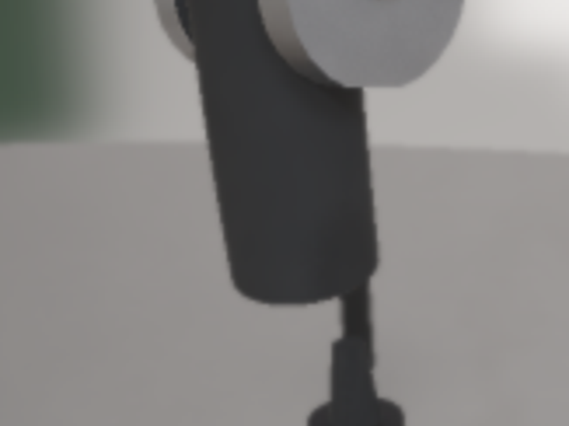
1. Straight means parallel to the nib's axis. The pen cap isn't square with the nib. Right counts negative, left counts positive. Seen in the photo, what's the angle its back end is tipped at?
2.6°
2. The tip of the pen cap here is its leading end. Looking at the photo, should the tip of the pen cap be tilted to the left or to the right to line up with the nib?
To the left.
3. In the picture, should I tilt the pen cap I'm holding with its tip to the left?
Yes
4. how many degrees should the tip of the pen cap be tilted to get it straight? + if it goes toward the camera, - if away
+7.6°
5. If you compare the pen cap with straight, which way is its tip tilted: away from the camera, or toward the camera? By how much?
Away from the camera, 7.6 degrees
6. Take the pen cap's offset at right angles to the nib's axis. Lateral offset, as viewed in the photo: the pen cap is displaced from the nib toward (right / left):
Left
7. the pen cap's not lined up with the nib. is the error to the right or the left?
to the left
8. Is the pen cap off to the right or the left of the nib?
It's off to the left.
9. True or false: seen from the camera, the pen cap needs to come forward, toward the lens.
False
